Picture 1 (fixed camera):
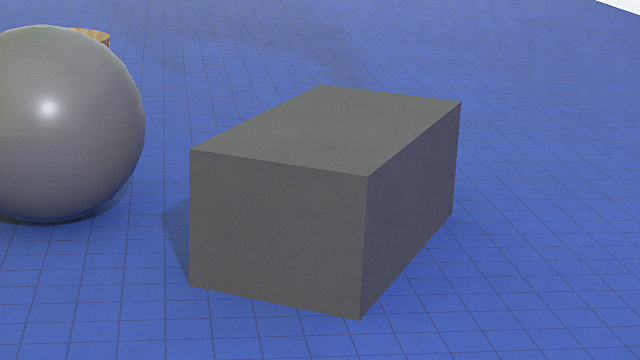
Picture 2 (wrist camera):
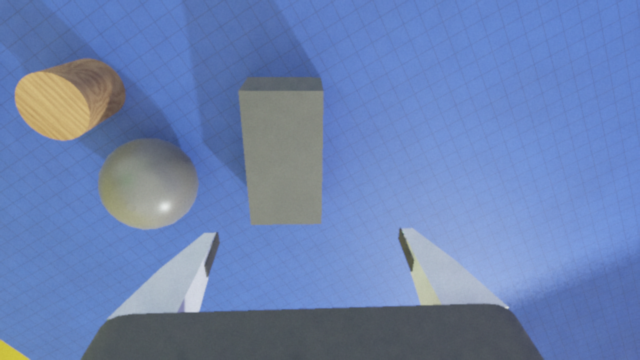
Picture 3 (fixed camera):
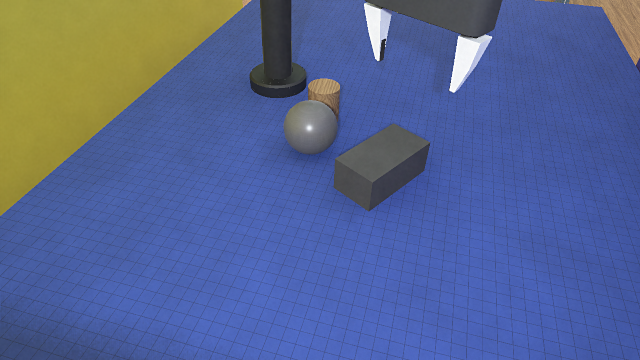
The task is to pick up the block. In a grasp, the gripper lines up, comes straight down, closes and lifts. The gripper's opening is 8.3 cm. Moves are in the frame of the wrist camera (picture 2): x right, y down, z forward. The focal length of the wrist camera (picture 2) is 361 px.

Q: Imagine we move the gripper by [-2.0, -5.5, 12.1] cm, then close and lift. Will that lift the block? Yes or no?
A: Yes

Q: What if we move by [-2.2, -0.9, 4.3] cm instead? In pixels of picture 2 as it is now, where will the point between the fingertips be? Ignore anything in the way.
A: [274, 208]

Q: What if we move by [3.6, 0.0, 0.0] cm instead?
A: [386, 235]
